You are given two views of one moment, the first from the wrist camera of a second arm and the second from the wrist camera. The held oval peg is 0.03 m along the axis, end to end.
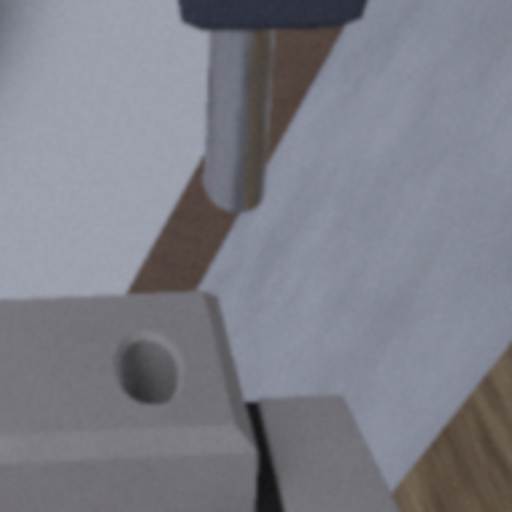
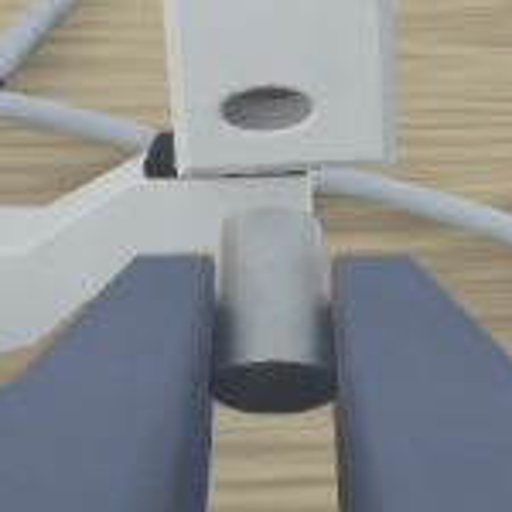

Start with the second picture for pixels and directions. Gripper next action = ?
Twist the held oval peg 3° counterclockwise, as seen from its back end. Shift the held oval peg 6.6 mm towards the camera. Then push it straight in.
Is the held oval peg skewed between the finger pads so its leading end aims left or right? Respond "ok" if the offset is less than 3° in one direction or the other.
ok
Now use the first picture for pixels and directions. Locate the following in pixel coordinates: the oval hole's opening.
(149, 366)
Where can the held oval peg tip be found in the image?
(234, 184)
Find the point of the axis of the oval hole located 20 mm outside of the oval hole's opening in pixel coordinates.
(148, 148)
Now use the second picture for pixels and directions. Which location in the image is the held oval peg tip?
(270, 228)
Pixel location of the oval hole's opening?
(267, 111)
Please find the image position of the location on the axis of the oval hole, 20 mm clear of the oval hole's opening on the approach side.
(266, 176)
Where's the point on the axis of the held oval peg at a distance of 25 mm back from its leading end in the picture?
(273, 356)
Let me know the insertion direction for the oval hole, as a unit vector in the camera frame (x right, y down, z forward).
[0.00, -0.30, 0.95]
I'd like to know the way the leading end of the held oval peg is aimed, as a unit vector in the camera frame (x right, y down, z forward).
[-0.01, -0.31, 0.95]
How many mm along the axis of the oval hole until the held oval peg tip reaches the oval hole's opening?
16.6 mm
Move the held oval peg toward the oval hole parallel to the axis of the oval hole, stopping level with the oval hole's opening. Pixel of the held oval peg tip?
(270, 169)
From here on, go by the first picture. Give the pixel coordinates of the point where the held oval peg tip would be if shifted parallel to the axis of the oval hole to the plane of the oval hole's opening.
(227, 363)
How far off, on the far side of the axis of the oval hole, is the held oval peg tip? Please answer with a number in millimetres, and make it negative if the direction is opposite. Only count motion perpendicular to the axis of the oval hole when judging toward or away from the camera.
0.8
